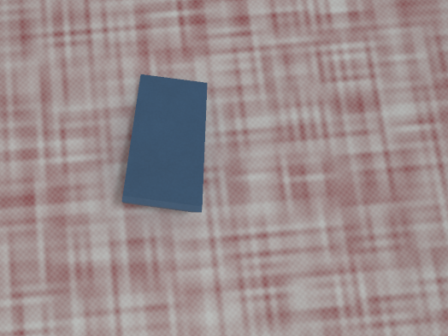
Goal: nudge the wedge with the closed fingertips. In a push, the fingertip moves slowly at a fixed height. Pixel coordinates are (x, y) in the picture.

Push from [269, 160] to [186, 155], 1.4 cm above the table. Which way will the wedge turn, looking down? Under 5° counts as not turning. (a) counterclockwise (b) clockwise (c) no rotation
c

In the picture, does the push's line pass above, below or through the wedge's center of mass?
Through it

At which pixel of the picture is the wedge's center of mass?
[165, 157]

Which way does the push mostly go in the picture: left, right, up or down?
left
